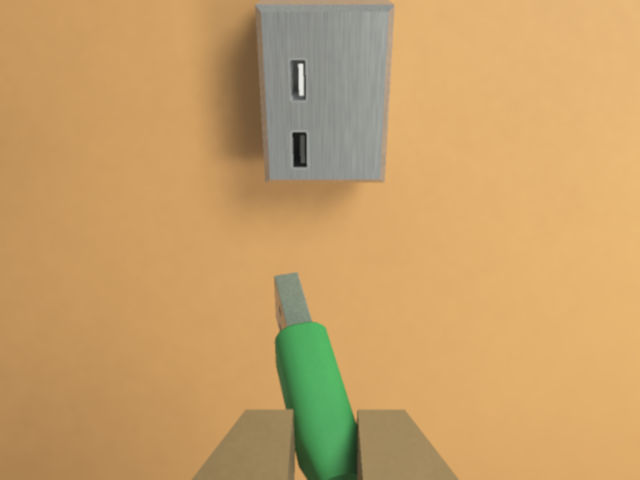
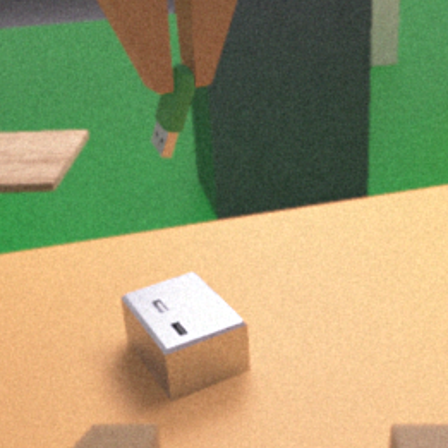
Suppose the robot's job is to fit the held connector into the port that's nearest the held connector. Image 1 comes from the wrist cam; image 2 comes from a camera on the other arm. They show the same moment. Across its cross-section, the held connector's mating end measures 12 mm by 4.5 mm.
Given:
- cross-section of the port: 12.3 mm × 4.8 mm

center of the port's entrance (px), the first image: [299, 150]
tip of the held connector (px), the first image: [286, 294]
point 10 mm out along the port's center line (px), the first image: [298, 160]
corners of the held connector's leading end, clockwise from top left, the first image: [273, 274], [297, 270], [297, 312], [275, 316]
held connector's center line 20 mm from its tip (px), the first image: [310, 385]
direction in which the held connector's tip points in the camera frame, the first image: [-0.25, -0.69, 0.68]
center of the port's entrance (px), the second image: [179, 328]
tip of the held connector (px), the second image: [160, 149]
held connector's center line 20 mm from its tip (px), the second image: [173, 106]
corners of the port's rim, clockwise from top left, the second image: [169, 324], [178, 320], [189, 333], [180, 337]
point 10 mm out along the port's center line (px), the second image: [177, 310]
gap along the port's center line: 88.2 mm
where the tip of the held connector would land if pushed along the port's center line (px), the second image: [180, 326]
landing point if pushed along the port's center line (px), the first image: [303, 146]
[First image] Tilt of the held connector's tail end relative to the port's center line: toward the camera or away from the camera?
away
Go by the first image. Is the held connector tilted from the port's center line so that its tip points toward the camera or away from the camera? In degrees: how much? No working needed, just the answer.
15 deg toward
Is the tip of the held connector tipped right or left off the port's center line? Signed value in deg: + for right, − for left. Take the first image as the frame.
-17
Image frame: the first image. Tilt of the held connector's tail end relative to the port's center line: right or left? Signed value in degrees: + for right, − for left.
17
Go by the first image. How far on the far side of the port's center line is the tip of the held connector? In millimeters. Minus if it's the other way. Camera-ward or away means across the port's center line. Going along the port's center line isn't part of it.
-1.3
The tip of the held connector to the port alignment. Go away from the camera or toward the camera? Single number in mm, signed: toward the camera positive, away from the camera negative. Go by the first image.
-1.3
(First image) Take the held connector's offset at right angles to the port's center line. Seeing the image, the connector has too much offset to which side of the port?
The right
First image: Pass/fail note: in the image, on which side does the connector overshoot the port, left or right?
Right
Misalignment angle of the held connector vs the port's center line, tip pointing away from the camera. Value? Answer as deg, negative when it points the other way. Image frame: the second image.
10
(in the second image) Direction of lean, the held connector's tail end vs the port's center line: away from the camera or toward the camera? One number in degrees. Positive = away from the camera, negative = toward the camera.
-10
